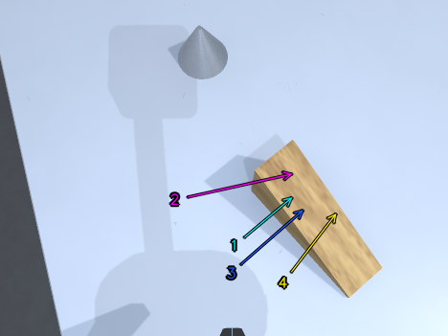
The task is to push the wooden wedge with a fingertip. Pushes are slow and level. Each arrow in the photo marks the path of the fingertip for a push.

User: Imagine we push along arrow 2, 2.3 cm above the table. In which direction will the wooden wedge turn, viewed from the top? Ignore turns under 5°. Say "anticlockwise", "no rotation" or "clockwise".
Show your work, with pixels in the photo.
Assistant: The push goes from (187, 197) to (291, 174).
In the photo, it goes mostly right.
The center of mass is at (304, 208). Projected to the push's height, it's at (308, 203).
The push's line passes above the center of mass.
Pushing right, above the center of mass, turns it clockwise.
Answer: clockwise
